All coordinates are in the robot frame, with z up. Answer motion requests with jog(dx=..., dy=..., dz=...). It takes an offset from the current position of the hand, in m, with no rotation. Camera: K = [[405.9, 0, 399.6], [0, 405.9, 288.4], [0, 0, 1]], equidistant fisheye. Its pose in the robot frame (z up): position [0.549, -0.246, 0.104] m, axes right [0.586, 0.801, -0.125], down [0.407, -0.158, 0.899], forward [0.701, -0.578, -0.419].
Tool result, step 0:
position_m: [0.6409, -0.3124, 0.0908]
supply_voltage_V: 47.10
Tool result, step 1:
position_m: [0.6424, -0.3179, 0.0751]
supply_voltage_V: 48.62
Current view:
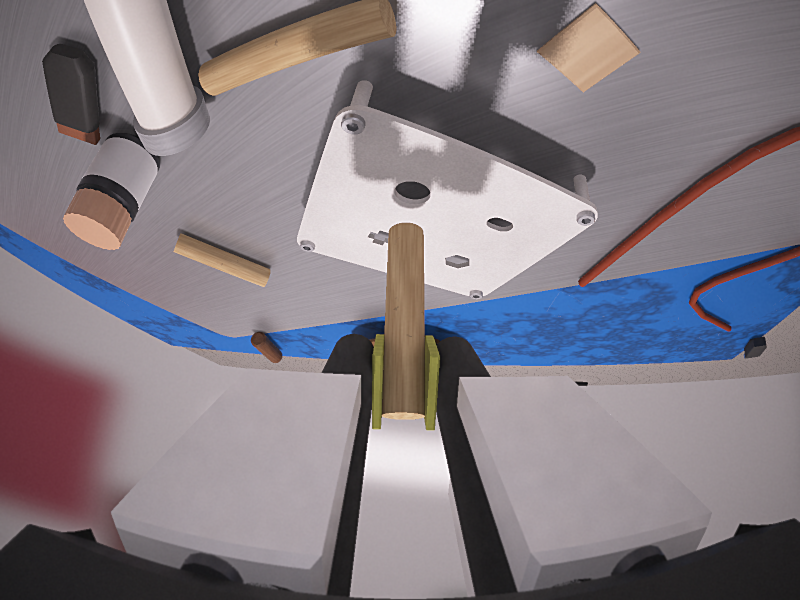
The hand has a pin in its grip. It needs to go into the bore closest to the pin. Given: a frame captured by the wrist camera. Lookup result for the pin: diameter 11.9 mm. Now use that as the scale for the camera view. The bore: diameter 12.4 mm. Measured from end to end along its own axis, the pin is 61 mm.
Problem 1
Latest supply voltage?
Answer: 48.62 V

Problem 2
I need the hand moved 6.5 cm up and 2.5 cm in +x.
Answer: jog(dx=0.0250, dy=0.0000, dz=0.0650)
